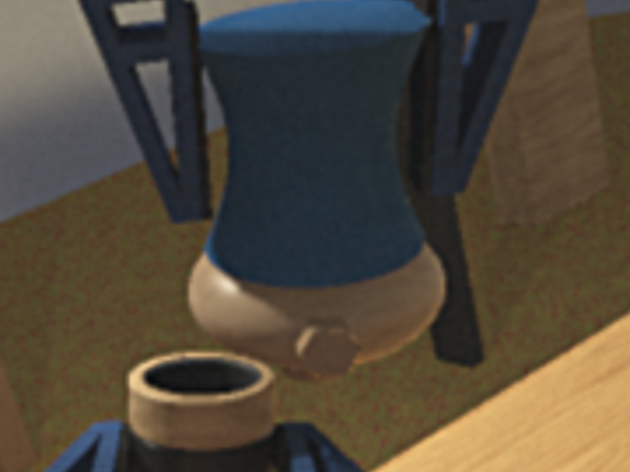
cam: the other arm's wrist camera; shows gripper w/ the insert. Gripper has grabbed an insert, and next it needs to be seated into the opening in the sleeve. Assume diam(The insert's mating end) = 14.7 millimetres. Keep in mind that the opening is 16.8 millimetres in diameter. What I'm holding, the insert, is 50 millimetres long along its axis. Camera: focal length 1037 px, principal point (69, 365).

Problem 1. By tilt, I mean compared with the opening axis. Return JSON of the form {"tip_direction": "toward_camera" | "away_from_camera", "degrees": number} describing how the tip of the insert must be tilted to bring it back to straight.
{"tip_direction": "toward_camera", "degrees": 10.8}

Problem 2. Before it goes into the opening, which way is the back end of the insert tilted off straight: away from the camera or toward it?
The back end is tilted 10.8° toward the camera.

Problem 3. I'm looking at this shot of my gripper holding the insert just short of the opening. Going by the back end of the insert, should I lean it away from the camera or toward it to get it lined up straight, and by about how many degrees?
Away from the camera, 10.8°

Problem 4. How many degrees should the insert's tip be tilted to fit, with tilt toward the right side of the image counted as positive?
-2.9°

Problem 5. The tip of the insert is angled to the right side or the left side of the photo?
It is angled to the right side.

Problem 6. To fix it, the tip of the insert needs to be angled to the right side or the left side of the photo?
It needs to be angled to the left side.

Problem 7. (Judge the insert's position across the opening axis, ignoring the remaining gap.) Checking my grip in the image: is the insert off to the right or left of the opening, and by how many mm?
Right, 17 mm

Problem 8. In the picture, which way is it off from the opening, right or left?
right
